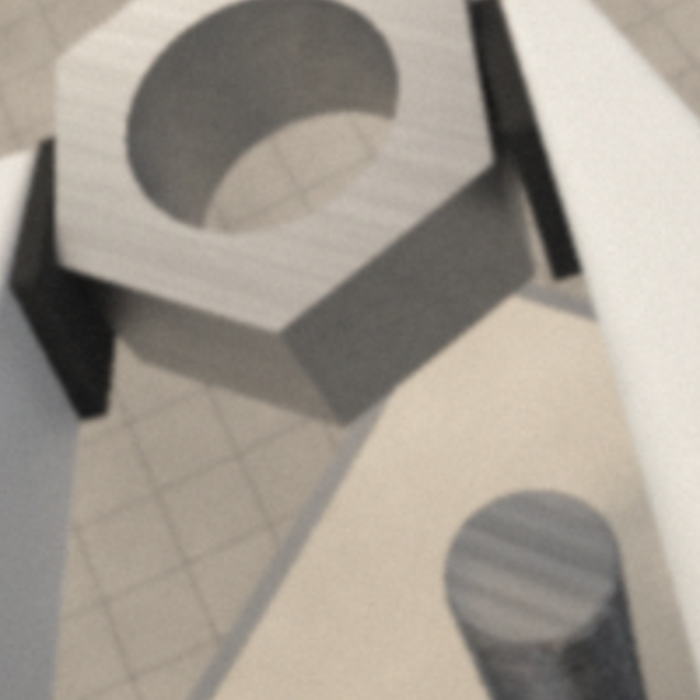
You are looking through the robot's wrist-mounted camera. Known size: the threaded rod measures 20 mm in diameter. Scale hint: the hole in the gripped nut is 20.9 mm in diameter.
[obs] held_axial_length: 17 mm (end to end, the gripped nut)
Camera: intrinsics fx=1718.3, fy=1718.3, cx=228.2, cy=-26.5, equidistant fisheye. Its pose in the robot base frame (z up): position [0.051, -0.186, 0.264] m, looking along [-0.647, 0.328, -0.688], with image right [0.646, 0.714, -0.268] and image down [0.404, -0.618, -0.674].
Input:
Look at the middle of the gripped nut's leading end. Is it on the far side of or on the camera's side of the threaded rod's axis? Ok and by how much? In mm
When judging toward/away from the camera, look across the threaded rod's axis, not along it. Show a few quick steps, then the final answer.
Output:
Leading end at [325, 222], threaded rod at [530, 565]
Gap along the axis ≈ 63.1 mm
Pushed straight on, it lands at [453, 544]
Its miss has a component of 46.1 px away from the camera
Scale that way ≈ 8.14 px/mm
Offset = 46.1 / 8.14 = 5.7 mm
Final answer: far side, 5.7 mm

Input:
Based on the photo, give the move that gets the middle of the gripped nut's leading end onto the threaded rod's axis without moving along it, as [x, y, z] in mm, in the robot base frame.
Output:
[8.4, 3.4, 0.0]

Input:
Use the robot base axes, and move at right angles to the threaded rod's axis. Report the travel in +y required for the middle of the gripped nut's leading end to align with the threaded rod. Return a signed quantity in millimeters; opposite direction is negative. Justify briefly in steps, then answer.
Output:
Move right ≈ 7.0 mm, along [0.49, 0.87, 0.00]
Move away from the camera ≈ -5.7 mm, along [-0.87, 0.49, 0.00]
y: 7.0 × 0.87 + -5.7 × 0.49 = 3.3 mm
Final answer: 3.3

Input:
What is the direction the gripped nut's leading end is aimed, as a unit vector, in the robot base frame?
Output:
[-0.02, 0.10, -0.99]

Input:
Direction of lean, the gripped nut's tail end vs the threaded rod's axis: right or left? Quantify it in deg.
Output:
left, 4°

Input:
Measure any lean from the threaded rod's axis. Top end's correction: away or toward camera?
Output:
away

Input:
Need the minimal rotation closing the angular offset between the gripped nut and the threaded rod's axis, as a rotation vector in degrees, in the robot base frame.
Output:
[-6, -1, 0]

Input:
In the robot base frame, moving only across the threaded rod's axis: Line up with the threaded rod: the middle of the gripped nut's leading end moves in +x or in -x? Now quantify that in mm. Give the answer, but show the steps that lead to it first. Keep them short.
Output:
Move right ≈ 7.0 mm, along [0.49, 0.87, 0.00]
Move away from the camera ≈ -5.7 mm, along [-0.87, 0.49, 0.00]
x: 7.0 × 0.49 + -5.7 × -0.87 = 8.4 mm
Final answer: +x, 8.4 mm

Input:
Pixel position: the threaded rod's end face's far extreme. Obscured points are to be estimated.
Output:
[504, 497]

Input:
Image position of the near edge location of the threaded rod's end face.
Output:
[556, 637]

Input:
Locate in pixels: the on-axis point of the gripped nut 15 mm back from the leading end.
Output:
[267, 122]

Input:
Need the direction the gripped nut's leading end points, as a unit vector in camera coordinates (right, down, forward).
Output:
[0.32, 0.60, 0.73]

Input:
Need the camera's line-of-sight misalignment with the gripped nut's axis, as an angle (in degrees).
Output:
34°

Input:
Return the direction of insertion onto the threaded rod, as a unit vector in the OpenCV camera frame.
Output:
[0.27, 0.67, 0.69]

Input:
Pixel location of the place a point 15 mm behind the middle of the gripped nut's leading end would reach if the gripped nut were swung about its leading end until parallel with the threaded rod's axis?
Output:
[278, 106]

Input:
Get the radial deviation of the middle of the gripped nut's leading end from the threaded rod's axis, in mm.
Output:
9.0 mm
